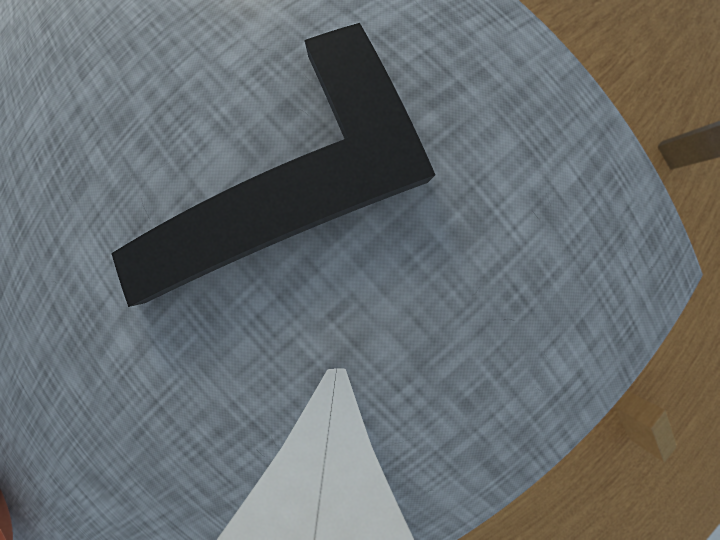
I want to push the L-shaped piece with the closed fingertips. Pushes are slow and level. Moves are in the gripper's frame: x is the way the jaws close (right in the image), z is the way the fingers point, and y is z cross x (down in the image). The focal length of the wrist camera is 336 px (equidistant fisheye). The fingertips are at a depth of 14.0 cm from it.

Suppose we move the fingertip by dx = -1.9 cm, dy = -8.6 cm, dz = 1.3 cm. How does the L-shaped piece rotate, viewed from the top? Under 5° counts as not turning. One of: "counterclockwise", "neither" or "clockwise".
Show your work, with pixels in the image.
The push goes from [337, 372] to [284, 170].
In the image, it goes mostly up.
The center of mass is at [282, 176].
The push's line passes through the center of mass.
Pushing up, through the center of mass, slides it with almost no turn.
Answer: neither

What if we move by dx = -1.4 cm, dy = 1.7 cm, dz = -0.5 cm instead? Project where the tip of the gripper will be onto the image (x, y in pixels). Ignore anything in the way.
[306, 410]

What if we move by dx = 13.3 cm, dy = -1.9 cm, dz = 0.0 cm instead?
[603, 309]

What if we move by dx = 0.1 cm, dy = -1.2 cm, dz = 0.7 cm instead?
[338, 341]

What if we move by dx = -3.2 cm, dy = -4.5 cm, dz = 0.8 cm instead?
[257, 268]

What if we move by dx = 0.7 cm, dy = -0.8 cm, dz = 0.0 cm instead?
[352, 355]
